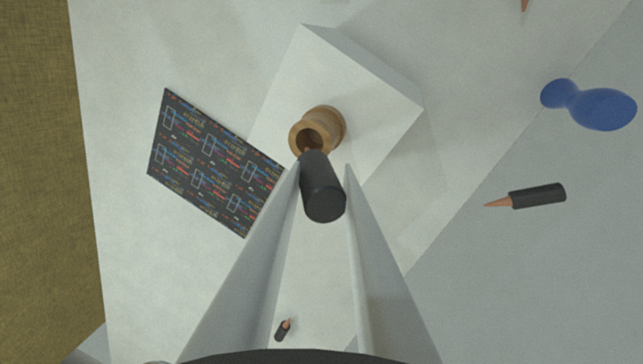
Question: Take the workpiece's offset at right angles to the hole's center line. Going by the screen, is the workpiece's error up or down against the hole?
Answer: The error is down on the screen.
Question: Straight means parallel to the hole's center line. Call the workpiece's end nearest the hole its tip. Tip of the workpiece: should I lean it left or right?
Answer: Right.
